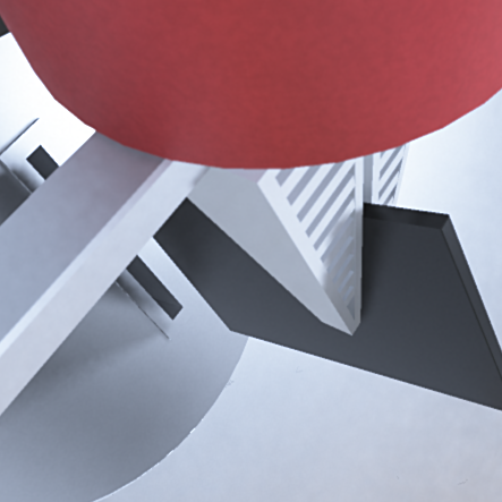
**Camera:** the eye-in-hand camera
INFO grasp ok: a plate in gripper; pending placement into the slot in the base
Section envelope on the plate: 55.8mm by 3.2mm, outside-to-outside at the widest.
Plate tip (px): (176, 257)
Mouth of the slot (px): (114, 242)
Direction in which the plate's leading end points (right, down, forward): [-0.83, -0.18, 0.53]
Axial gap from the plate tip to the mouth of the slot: 13.2 mm
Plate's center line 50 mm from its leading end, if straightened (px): (339, 296)
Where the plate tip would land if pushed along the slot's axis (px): (142, 249)
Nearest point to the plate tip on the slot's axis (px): (149, 250)
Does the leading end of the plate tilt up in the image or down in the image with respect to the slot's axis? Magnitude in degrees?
Down, 0.3°
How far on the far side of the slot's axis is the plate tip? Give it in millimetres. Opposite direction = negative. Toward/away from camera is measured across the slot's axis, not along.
8.3
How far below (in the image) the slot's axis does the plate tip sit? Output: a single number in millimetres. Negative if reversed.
0.1
